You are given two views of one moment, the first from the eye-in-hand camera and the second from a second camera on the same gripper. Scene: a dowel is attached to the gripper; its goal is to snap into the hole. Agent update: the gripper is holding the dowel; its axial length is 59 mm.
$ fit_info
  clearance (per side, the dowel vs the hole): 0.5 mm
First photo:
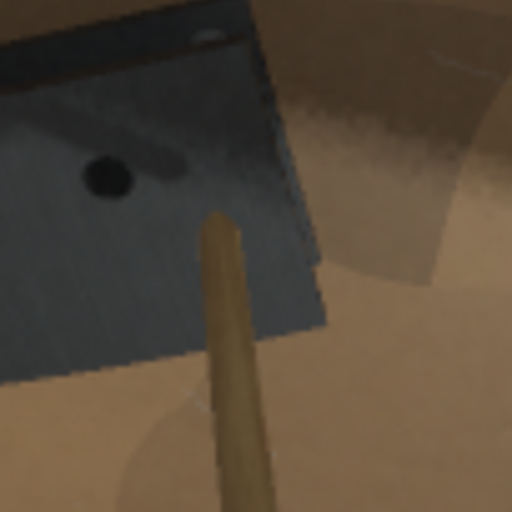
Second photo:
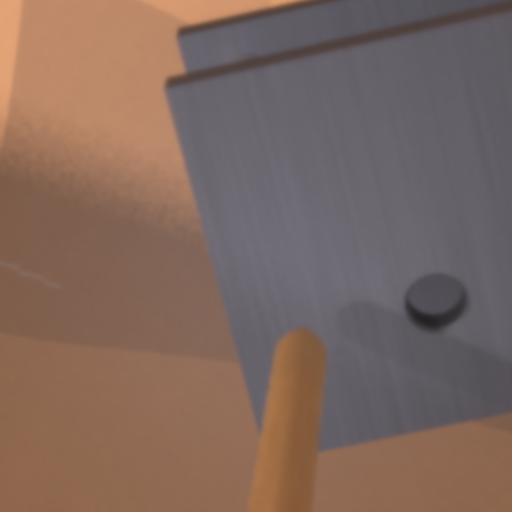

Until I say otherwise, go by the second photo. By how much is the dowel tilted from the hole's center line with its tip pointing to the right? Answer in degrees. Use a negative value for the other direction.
4

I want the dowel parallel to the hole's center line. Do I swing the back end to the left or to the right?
Right

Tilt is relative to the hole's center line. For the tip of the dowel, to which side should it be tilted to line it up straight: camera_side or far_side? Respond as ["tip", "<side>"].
["tip", "camera_side"]

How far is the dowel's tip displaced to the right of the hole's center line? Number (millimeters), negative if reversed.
-12

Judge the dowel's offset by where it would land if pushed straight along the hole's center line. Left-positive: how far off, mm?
12 mm

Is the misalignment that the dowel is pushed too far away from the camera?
No

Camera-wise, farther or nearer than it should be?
Nearer
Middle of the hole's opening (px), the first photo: (107, 180)
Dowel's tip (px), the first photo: (217, 219)
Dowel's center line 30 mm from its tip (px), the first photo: (239, 420)
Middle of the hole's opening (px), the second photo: (437, 303)
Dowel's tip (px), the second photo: (303, 338)
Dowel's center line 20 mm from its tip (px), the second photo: (284, 480)
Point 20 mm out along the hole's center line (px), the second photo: (463, 441)
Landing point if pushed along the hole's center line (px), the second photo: (302, 295)
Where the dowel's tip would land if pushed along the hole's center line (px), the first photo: (218, 185)

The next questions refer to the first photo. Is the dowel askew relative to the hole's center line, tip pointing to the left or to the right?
Left

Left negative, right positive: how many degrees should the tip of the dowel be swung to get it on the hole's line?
5°

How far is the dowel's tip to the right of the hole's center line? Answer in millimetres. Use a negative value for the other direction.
12
